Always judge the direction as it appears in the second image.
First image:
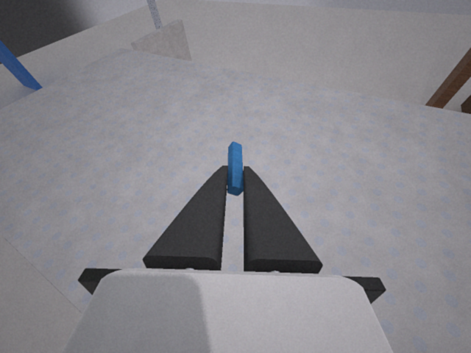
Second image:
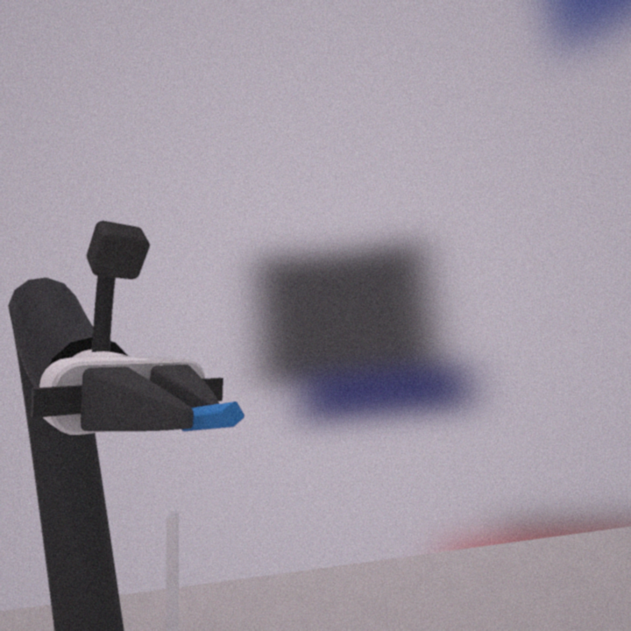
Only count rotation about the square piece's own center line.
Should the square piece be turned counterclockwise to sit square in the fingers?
No
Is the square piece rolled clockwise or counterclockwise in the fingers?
Counterclockwise
